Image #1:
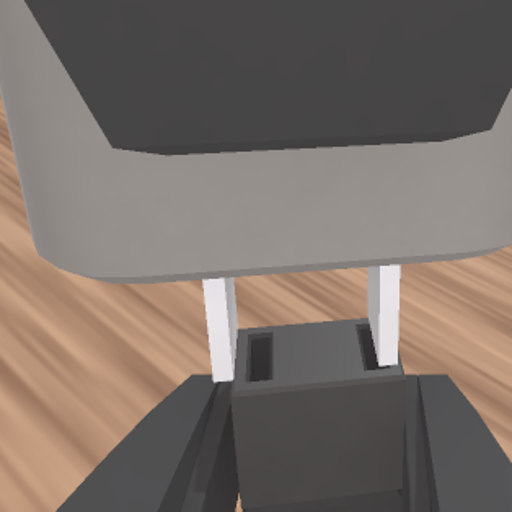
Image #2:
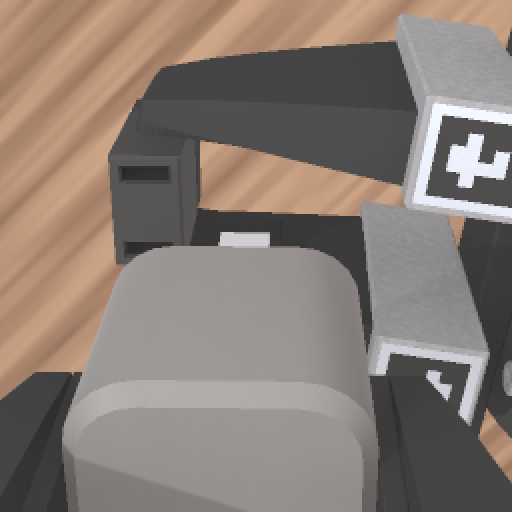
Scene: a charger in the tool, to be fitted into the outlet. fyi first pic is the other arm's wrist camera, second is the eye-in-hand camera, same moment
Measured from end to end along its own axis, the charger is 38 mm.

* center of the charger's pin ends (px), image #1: x=305, y=348
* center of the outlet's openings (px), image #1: x=316, y=350
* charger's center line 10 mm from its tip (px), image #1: x=301, y=243
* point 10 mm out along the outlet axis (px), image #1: x=314, y=275
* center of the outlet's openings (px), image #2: x=146, y=213
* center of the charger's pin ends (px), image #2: x=246, y=278
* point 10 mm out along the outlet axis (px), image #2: x=133, y=250
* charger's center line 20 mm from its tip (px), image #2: x=235, y=388
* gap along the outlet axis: 13.8 mm
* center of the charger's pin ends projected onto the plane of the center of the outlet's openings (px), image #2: x=251, y=223
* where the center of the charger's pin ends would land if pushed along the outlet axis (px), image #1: x=310, y=472

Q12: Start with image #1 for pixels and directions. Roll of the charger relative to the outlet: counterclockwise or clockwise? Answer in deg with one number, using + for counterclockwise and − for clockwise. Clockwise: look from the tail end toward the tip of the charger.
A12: 0

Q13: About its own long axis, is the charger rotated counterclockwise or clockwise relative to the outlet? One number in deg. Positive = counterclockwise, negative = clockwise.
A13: 0

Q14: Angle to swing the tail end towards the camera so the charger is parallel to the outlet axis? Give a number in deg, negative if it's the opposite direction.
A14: 0

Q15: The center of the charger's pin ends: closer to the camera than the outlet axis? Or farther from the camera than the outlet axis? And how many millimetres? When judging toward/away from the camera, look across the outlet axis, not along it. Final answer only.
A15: 15.7 mm closer

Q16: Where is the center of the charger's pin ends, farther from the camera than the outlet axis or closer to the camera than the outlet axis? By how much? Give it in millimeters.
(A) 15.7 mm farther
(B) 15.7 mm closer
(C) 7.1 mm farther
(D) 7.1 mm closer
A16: B

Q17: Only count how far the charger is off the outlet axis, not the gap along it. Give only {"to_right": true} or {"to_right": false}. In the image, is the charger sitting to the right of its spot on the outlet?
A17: {"to_right": false}

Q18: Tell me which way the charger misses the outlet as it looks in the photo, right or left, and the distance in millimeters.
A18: Left, 1.1 millimeters
